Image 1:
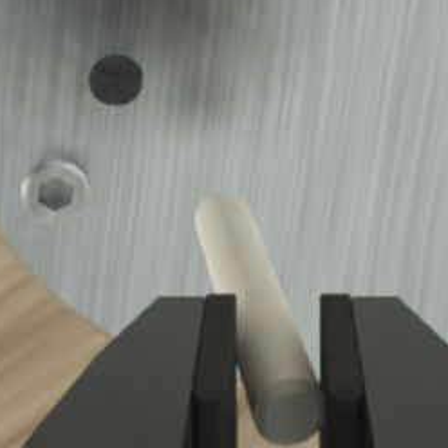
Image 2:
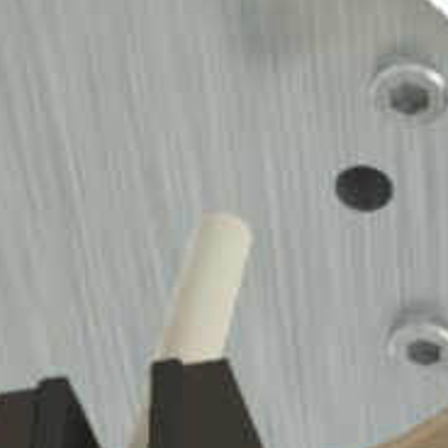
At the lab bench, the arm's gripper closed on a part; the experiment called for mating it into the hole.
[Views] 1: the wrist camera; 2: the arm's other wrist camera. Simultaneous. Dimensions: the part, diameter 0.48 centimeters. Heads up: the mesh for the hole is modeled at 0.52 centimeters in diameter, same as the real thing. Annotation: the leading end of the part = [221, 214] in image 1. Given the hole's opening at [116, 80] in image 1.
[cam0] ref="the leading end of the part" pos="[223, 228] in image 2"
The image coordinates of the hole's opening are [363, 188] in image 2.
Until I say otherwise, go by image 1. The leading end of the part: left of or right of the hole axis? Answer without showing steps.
right
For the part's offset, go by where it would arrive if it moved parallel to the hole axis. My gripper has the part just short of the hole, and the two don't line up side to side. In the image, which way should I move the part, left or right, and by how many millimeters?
Left, 7.6 mm
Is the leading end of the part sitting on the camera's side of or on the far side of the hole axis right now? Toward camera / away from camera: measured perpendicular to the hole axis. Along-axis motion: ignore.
far side
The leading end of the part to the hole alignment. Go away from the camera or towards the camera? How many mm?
towards, 8.9 mm
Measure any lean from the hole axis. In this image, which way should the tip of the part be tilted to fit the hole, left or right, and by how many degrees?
Right, 3 degrees
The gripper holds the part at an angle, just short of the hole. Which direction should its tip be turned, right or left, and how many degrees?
Right, 3 degrees
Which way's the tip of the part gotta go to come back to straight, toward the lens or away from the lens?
Toward
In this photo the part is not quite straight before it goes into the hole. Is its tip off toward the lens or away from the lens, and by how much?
Away from the lens, 2°
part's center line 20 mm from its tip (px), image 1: [258, 322]
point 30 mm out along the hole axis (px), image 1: [123, 215]
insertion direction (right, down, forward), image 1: [-0.14, -0.28, 0.95]
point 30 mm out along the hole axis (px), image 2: [325, 441]
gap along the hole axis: 13.8 mm
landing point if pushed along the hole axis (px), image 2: [248, 126]
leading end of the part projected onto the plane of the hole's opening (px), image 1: [208, 154]
